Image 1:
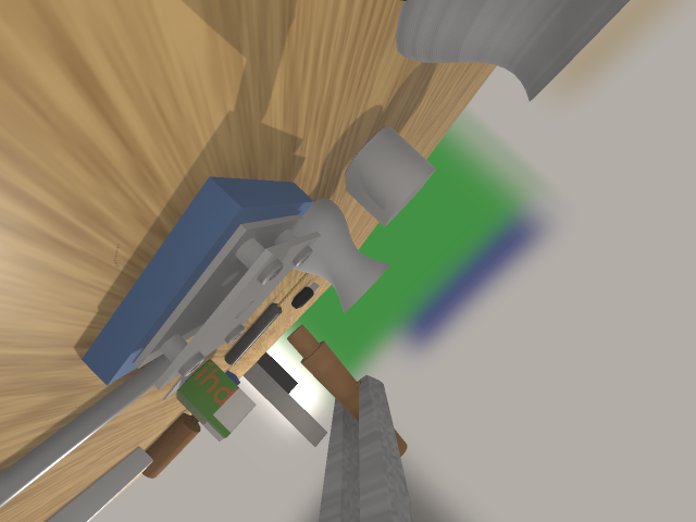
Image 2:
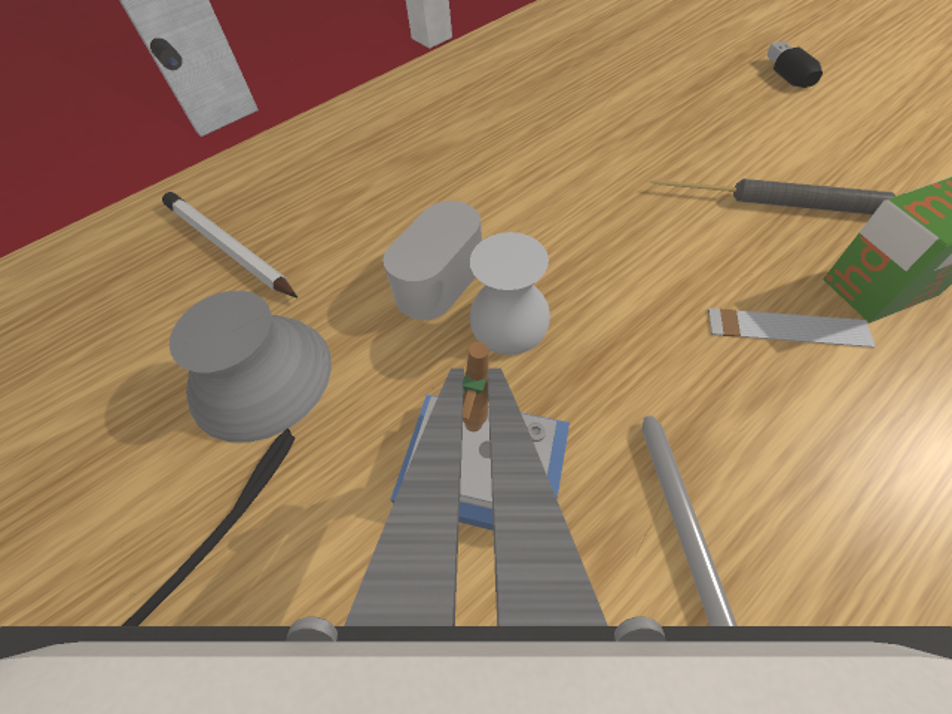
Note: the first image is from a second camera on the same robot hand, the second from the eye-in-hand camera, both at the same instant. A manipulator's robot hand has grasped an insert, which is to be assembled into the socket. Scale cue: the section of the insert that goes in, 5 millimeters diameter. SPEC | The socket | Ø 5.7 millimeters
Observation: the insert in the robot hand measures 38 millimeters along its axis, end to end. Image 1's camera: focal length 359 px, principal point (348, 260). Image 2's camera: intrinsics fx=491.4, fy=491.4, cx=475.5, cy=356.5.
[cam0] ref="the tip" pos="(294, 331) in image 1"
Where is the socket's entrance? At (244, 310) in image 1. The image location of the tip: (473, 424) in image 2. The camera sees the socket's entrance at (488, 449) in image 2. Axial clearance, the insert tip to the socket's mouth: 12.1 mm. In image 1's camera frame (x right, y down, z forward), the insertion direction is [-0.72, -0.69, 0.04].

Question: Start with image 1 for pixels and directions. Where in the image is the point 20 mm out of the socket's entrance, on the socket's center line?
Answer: (305, 369)
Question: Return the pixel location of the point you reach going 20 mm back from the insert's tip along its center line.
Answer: (350, 394)
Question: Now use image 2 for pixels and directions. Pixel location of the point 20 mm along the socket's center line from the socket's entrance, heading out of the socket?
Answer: (484, 420)
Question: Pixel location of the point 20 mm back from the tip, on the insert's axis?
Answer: (475, 389)
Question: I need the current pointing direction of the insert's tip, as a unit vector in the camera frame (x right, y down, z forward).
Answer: [-0.03, 0.54, 0.84]
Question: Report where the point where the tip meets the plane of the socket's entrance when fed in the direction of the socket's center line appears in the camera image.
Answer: (476, 441)
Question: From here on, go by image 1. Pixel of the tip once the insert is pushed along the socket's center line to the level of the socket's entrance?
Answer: (258, 296)
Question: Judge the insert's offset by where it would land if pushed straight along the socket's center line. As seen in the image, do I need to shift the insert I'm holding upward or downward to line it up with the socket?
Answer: downward
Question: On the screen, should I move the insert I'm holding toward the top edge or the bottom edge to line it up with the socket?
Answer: bottom
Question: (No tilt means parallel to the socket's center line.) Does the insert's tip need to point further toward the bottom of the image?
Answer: Yes
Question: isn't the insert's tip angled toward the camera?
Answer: yes
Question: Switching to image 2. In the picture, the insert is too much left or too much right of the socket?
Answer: Too much left
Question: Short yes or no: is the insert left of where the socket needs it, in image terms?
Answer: Yes
